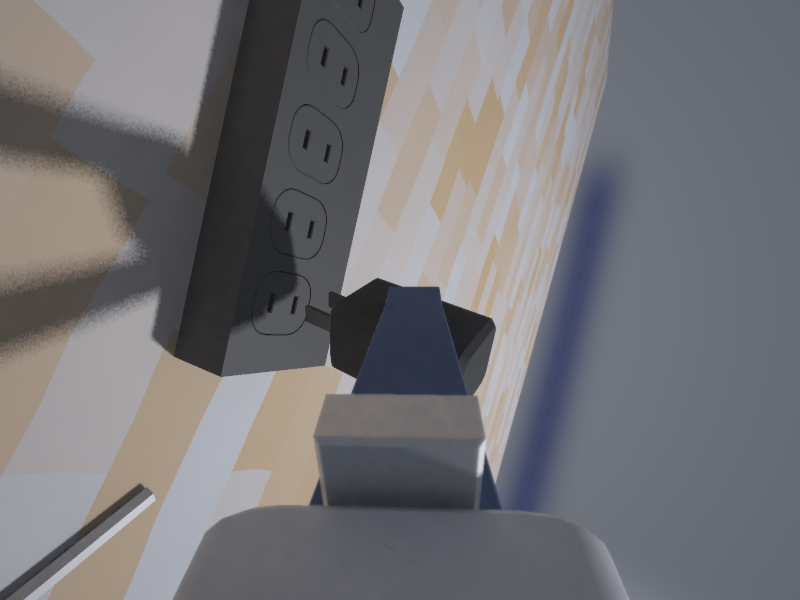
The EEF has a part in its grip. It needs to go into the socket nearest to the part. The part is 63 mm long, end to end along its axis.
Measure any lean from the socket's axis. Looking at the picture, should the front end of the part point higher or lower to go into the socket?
lower
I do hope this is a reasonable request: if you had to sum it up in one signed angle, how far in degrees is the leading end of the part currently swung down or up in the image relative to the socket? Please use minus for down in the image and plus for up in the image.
+6°
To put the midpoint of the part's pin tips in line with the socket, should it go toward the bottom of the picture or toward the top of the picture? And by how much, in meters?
0.0030 m down
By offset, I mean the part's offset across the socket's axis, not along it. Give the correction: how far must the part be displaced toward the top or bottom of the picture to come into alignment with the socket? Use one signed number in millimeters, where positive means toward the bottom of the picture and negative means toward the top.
+3.0 mm
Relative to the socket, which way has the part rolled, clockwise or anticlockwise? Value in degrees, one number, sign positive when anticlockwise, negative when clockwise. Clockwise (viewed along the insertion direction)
29
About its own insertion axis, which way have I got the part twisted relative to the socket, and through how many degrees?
Counterclockwise, through 29 degrees.
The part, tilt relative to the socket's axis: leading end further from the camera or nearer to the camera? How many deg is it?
3° nearer
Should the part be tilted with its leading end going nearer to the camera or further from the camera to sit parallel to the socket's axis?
Further
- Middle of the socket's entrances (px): (283, 304)
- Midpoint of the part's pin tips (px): (318, 305)
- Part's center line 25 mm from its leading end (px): (374, 329)
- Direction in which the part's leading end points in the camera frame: [-0.85, -0.32, 0.42]
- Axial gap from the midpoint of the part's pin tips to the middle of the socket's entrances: 0.0163 m
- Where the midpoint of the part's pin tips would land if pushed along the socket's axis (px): (284, 296)
